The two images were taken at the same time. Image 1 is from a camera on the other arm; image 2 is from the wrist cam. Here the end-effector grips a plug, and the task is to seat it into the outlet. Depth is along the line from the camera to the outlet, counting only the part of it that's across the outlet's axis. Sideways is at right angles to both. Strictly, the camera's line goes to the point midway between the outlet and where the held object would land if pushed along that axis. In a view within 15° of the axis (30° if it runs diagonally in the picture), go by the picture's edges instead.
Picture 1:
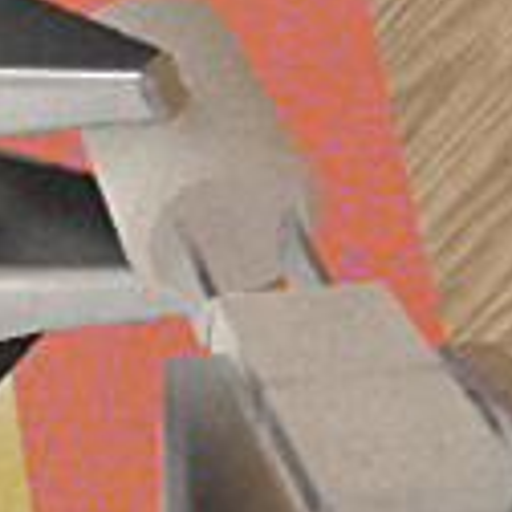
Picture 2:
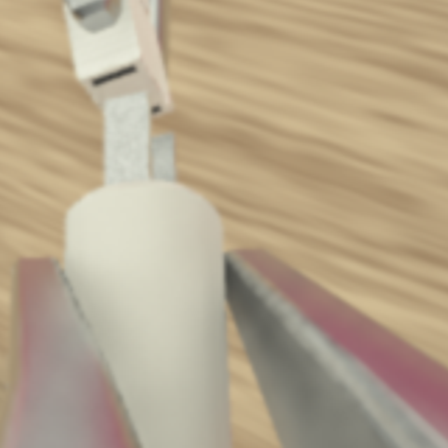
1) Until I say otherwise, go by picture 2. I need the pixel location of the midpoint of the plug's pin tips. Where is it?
(141,117)

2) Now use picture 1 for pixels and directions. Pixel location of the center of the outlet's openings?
(293,328)

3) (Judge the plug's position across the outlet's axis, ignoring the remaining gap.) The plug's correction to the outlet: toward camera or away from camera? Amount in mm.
Toward camera, 0.9 mm.

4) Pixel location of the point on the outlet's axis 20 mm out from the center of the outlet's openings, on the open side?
(242,243)

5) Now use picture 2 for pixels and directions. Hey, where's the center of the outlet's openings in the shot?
(127,95)

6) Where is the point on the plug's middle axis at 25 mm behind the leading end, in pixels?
(143,271)

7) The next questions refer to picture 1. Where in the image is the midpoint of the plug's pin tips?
(269,318)

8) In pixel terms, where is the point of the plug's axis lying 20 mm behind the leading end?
(218,213)

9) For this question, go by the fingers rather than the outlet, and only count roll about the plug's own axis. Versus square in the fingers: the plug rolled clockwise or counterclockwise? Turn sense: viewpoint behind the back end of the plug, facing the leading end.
Counterclockwise

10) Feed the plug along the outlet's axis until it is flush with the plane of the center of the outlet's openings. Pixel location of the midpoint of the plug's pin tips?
(283,342)

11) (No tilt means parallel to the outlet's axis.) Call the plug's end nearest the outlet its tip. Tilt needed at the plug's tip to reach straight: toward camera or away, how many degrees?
Toward, 9°

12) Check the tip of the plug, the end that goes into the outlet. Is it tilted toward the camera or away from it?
Away from it

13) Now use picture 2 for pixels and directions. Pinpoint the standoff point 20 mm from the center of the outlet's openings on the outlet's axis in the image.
(151,210)

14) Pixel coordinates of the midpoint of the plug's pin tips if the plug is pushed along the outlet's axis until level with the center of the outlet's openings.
(135,89)

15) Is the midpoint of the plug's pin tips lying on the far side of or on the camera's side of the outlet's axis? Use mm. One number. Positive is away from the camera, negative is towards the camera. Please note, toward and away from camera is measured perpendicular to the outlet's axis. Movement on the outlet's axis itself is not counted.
-1.3
